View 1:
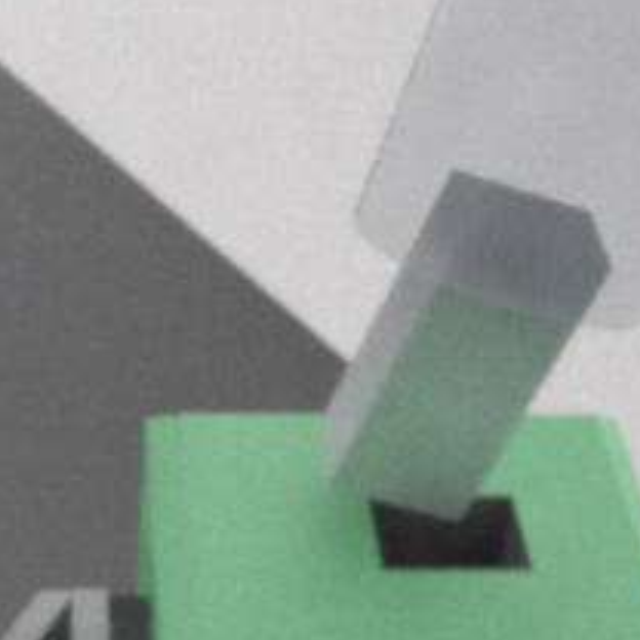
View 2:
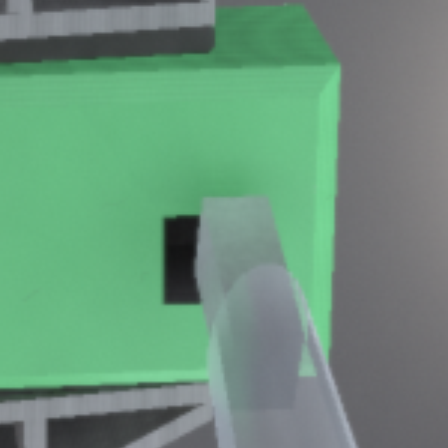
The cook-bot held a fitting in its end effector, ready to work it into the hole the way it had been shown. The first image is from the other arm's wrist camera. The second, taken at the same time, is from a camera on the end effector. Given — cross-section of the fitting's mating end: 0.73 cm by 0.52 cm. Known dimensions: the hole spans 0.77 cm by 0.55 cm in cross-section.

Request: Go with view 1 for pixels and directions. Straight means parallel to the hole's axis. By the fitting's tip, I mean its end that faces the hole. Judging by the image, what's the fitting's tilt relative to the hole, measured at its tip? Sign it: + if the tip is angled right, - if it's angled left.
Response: -16.8°

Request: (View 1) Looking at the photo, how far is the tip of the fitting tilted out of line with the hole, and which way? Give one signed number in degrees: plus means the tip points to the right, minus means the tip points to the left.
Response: -16.8°

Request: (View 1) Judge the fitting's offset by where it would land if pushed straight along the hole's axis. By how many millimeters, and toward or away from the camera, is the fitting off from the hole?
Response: 1.5 mm away from the camera.

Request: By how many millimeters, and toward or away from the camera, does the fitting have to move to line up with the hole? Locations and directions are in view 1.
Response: 1.5 mm toward the camera.

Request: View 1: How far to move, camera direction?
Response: 1.5 mm toward the camera.

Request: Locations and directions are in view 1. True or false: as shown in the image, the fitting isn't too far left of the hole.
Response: False

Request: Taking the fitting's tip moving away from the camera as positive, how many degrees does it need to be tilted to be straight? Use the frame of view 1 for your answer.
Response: 7.0°

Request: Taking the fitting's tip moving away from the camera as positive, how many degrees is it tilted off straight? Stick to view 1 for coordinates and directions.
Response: -7.0°
